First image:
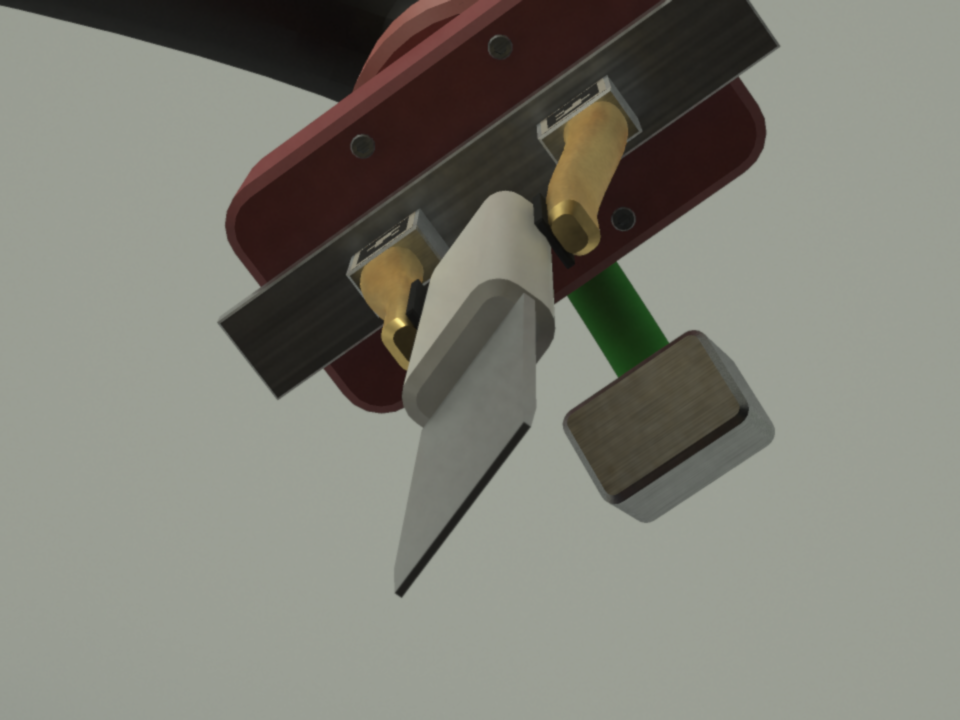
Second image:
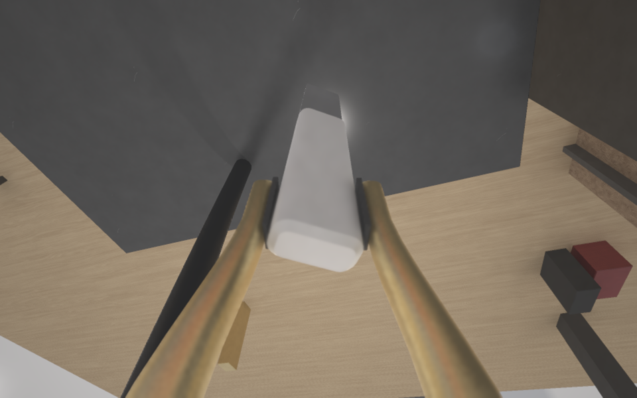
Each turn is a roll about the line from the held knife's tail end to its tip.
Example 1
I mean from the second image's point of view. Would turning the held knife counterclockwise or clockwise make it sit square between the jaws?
Counterclockwise

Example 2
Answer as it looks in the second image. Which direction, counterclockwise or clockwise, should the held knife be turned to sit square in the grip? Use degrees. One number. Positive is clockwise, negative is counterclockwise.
-18

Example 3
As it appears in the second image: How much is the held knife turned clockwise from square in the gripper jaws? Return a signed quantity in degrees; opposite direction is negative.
18

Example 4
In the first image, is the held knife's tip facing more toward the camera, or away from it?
Toward

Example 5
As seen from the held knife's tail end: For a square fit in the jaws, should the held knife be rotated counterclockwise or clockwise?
Counterclockwise
